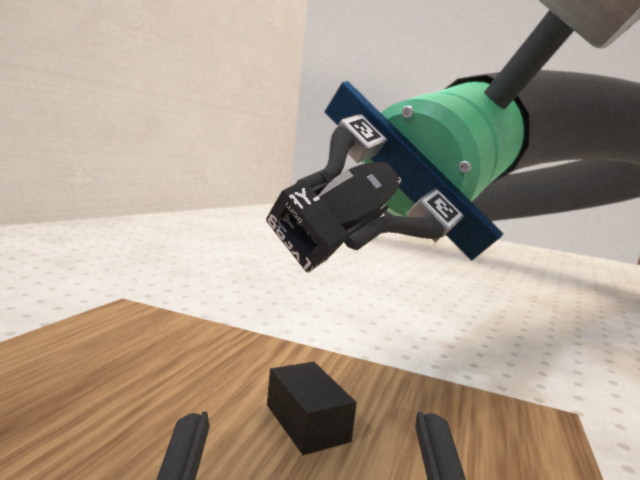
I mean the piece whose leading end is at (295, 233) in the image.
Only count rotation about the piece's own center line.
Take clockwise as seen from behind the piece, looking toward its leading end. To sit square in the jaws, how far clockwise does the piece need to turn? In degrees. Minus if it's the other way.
4
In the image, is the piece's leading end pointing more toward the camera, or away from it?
toward
